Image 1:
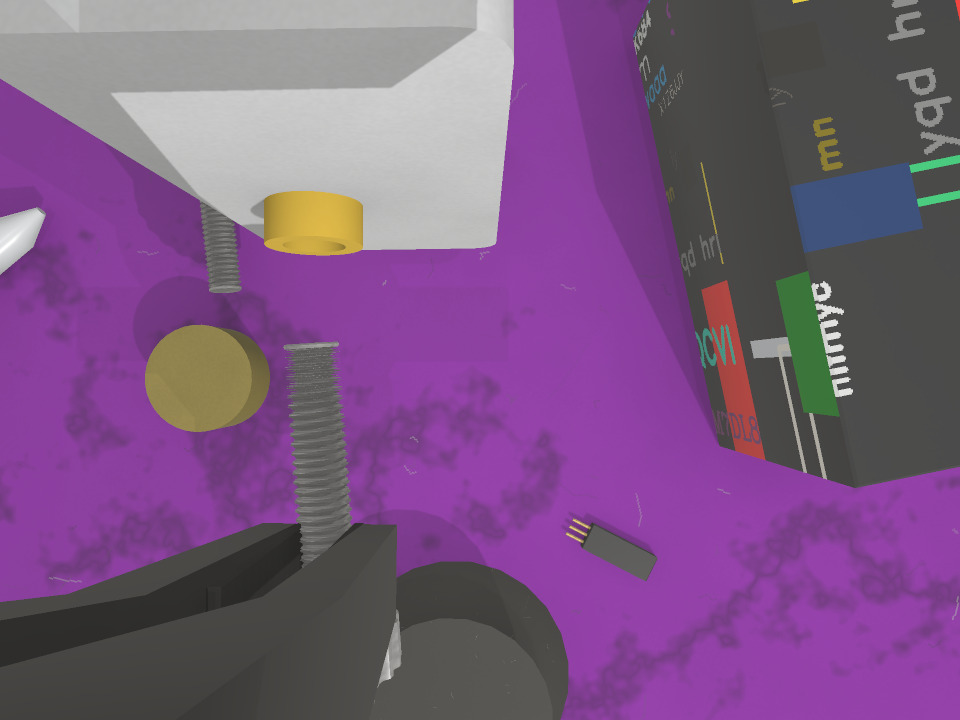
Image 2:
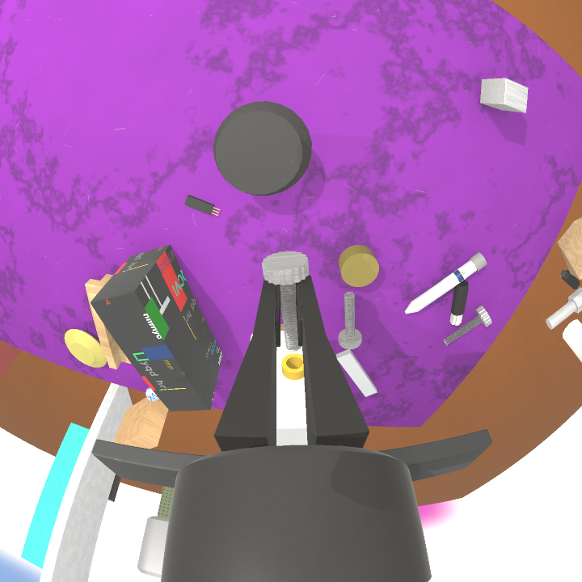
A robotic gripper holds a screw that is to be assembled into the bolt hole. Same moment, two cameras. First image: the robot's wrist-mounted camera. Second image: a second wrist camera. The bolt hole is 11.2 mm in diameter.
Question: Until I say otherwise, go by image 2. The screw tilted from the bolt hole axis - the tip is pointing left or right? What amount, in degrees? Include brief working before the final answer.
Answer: Tip at [294, 346]
50 mm back along its center line: [286, 275]
If it were straight, that would be at [291, 277]
The difference has a component of 4.9 px left
At about 1.91 px/mm, that's 4.9 / 1.91 = 2.6 mm
Its tail end leans asin(2.6 / 50) = 3° that way, so its tip points right
Final answer: 3° right
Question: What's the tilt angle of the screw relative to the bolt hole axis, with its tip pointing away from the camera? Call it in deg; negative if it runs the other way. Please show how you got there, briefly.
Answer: Tip at [294, 346]
50 mm back along its center line: [286, 275]
If it were straight, that would be at [291, 277]
The difference has a component of 2.5 px away from the camera
At about 0.98 px/mm, that's 2.5 / 0.98 = 2.6 mm
Its tail end leans asin(2.6 / 50) = 3° that way, so its tip points toward the camera
Final answer: -3
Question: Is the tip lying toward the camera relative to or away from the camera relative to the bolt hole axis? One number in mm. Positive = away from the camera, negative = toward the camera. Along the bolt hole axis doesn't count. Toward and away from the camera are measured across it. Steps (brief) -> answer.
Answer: Image 2: tip at [294, 346], bolt hole at [294, 362]
Image 1: tip at [311, 343], bolt hole at [314, 246]
Let g be the gap along the axis, d the offset away from image 2's camera, and s the offset to the right in image 2
s ≈ 0.0 mm
In image 2 it looks 10.3 mm out along the axis: 0.67 g + 0.74 d = 10.3
In image 1 it looks 17.1 mm out along the axis: 0.98 g + 0.19 d + 0.05 s = 17.1
Solving: g = 17.9 mm, d = -2.3 mm
Final answer: -2.3
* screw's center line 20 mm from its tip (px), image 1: [319, 454]
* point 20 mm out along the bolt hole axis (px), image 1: [315, 355]
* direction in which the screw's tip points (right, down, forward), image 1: [-0.07, -1.00, -0.03]
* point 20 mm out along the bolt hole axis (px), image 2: [293, 341]
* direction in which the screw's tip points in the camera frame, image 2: [0.09, 0.86, 0.51]
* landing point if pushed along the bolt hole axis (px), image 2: [294, 365]
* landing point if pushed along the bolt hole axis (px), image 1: [310, 243]
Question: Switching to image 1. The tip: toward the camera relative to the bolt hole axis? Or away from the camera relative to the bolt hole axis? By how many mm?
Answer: 2.2 mm toward
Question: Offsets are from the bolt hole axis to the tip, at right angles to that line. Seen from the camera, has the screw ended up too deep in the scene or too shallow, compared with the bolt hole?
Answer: Too shallow
